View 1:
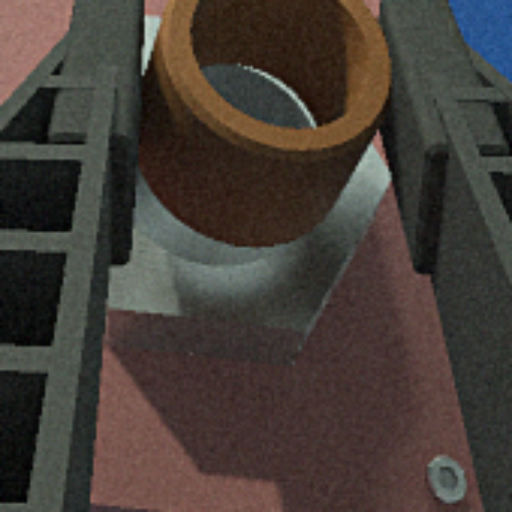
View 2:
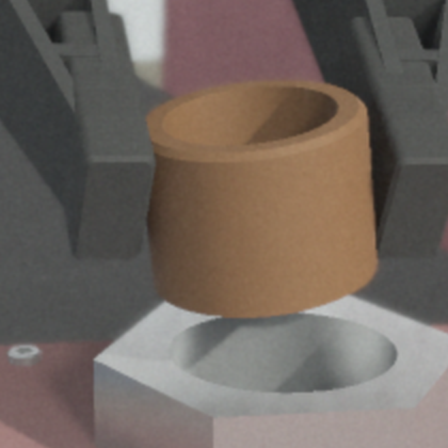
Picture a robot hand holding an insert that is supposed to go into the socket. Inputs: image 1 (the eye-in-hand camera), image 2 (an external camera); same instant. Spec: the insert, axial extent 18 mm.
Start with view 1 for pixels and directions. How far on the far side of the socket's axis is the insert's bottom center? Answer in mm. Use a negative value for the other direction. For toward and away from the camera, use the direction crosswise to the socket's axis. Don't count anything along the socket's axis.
-1.7

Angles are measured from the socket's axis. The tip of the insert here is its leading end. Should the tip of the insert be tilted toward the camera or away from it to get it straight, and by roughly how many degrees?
Away from the camera, 4°

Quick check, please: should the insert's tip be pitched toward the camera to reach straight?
No

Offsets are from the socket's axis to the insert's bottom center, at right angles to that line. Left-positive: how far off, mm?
-2.1 mm

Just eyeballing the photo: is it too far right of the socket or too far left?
It's too far right.

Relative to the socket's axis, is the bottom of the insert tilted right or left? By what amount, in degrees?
left, 6 deg

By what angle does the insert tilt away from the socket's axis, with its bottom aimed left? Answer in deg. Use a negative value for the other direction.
6
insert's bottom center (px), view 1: (239, 137)
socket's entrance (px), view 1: (216, 156)
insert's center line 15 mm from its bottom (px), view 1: (273, 60)
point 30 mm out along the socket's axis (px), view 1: (246, 11)
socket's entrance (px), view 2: (282, 350)
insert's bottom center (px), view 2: (264, 271)
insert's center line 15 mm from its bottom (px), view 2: (252, 141)
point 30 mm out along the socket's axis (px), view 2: (288, 83)
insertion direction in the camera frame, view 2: [0.01, 0.93, 0.38]
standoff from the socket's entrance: 8.6 mm
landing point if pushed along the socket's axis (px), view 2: (263, 344)
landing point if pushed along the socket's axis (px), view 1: (231, 174)

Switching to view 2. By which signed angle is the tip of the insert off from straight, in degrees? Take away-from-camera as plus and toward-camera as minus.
+4°

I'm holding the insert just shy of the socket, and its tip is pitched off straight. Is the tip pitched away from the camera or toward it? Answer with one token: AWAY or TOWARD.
AWAY
